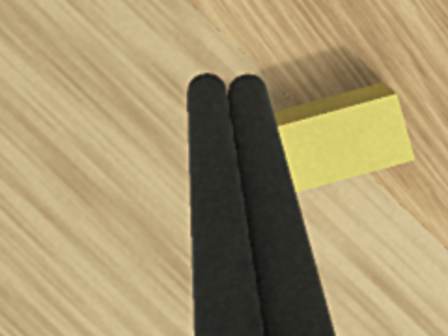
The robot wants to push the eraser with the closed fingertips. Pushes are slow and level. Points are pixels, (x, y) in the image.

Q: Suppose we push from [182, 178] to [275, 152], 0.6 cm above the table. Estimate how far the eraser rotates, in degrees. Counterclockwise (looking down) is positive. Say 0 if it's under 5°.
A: 0
